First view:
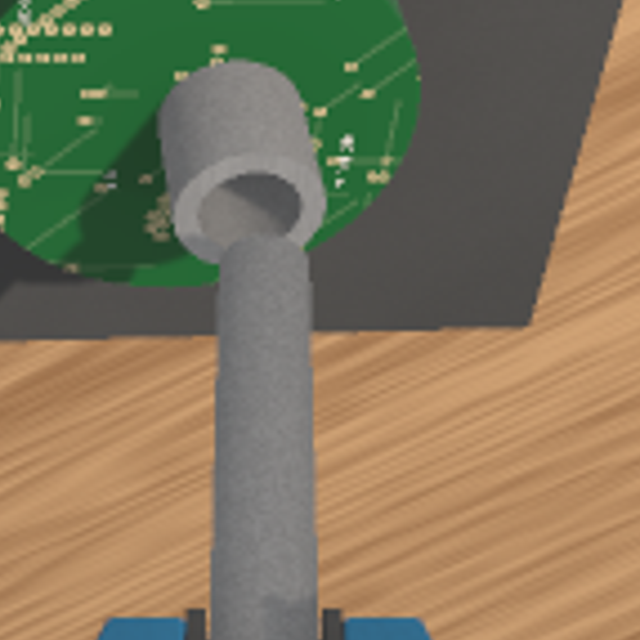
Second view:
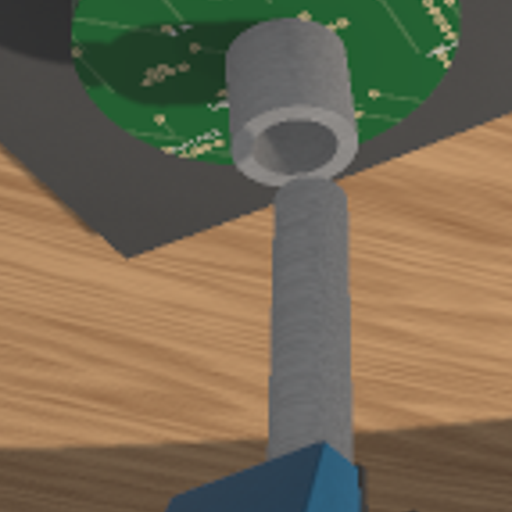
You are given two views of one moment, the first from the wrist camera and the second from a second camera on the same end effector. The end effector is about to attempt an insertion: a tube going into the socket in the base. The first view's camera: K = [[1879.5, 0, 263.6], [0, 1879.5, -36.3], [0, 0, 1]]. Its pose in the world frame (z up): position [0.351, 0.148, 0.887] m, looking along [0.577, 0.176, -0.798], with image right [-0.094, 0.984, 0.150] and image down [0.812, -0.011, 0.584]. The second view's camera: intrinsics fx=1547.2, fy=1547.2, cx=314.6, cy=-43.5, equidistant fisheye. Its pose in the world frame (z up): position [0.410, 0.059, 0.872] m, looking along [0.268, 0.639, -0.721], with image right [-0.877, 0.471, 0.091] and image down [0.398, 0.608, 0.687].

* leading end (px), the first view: (264, 266)
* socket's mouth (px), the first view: (250, 211)
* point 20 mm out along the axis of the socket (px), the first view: (286, 385)
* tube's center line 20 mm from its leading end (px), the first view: (264, 459)
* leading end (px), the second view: (311, 202)
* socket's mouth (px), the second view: (294, 147)
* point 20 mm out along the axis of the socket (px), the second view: (311, 303)
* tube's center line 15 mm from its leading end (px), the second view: (310, 313)
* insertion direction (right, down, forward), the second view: [-0.09, -0.69, 0.72]
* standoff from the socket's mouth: 8.0 mm
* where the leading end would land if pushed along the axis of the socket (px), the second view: (304, 143)
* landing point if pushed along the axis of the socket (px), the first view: (250, 201)

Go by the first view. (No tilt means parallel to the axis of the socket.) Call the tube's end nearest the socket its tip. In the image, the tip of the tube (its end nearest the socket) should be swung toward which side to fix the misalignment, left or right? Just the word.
left

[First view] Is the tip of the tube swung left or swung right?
It's swung right.

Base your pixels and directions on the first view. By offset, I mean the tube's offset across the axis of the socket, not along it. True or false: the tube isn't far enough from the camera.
True
